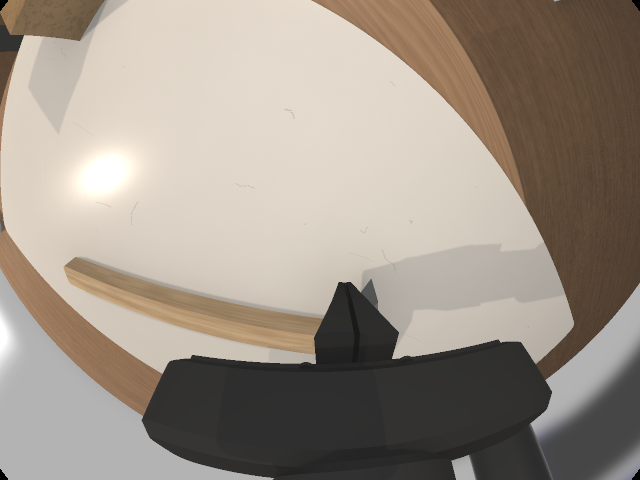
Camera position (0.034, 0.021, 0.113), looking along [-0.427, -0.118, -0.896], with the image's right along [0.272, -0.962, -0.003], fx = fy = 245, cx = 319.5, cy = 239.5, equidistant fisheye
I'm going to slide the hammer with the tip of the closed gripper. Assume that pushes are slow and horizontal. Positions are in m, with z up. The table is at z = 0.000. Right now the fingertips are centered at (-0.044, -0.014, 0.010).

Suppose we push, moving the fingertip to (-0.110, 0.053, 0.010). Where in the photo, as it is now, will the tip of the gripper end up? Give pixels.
(220, 341)

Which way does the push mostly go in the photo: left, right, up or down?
left

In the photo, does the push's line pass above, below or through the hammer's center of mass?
Above it

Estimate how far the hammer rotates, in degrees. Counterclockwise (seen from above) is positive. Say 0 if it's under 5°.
27

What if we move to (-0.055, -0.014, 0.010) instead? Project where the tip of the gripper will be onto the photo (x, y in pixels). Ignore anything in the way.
(337, 310)
